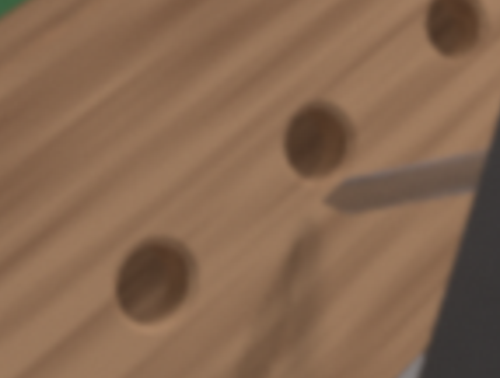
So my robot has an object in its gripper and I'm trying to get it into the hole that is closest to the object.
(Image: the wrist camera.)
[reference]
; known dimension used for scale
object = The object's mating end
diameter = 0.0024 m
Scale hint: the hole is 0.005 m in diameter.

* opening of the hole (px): (319, 143)
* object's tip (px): (323, 201)
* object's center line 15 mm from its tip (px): (445, 177)
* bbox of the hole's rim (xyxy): [287, 107, 350, 180]
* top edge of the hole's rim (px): (317, 107)
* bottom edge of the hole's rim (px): (321, 179)
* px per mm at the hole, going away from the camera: 12.8
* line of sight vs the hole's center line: 29°
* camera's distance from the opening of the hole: 12.6 cm
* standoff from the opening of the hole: 1.8 mm
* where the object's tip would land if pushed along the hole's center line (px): (310, 202)
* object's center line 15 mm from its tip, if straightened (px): (443, 188)
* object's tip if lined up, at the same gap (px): (332, 141)
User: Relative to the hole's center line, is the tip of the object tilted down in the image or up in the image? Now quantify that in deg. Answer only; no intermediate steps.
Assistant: down, 3°
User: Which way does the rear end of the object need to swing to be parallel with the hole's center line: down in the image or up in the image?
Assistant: down
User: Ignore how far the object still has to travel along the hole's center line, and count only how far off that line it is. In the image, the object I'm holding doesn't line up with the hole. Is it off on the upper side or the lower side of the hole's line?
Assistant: lower
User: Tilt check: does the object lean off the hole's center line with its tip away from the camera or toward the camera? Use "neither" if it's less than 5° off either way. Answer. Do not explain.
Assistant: neither
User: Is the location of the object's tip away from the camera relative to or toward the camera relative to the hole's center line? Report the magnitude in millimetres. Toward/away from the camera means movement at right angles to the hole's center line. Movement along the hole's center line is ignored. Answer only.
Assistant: toward, 0.9 mm
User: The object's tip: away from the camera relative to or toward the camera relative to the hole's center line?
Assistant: toward
